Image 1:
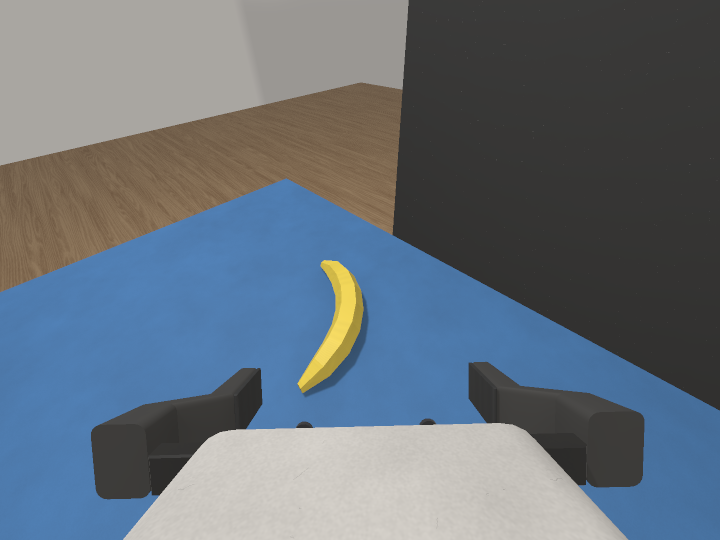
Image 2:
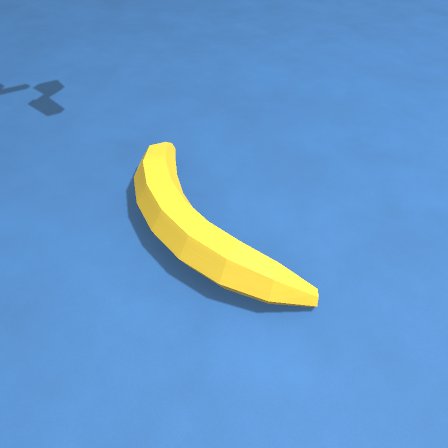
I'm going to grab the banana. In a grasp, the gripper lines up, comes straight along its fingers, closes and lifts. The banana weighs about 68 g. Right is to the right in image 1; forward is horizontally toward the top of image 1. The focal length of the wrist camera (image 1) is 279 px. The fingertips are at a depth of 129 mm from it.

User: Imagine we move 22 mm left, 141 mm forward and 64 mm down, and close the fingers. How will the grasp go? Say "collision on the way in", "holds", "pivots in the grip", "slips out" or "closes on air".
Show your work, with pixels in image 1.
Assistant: Open fingertips: (293, 273) and (390, 270)
Their height above the table: 50 mm
Way in: clear.
Between the pads: nothing. They close 24 mm to the side of it.
Answer: closes on air

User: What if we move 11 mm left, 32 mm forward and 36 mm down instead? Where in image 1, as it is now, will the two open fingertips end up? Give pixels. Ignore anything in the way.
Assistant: (272, 361) and (422, 357)

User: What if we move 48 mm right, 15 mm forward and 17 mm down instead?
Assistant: (365, 370) and (542, 365)
